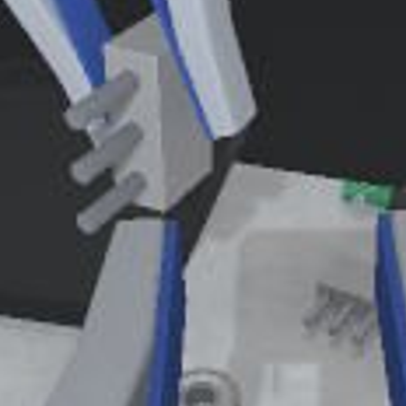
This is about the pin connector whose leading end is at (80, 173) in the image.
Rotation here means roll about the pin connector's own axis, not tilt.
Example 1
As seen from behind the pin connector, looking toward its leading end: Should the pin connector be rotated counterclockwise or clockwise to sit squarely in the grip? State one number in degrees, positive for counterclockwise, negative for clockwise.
-22

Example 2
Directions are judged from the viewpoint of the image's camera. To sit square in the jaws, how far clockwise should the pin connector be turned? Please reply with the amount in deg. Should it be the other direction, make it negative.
-22

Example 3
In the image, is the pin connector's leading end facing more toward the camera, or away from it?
toward

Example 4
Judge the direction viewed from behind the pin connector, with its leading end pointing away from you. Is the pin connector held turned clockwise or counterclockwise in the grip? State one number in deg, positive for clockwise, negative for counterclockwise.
-22
